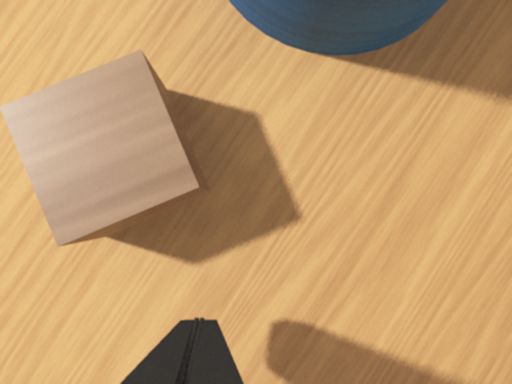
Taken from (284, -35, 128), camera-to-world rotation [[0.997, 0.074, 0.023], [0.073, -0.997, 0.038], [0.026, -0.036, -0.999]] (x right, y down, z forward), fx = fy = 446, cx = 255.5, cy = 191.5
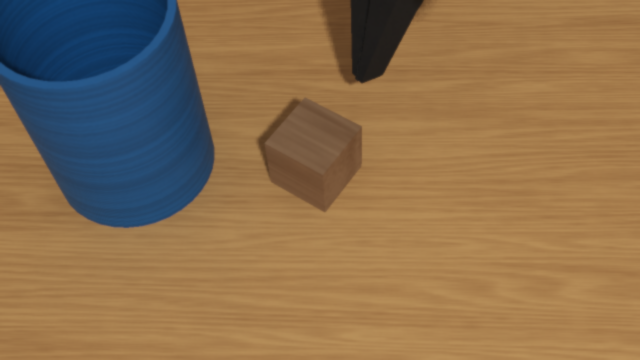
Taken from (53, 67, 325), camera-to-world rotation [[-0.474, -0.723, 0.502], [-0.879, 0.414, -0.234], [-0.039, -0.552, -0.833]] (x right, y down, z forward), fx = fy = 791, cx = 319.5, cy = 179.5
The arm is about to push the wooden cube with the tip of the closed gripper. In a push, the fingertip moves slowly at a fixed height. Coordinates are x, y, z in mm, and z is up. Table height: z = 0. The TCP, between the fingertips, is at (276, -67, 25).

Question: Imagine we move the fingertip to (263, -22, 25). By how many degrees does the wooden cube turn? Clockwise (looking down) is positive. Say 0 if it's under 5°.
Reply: -33
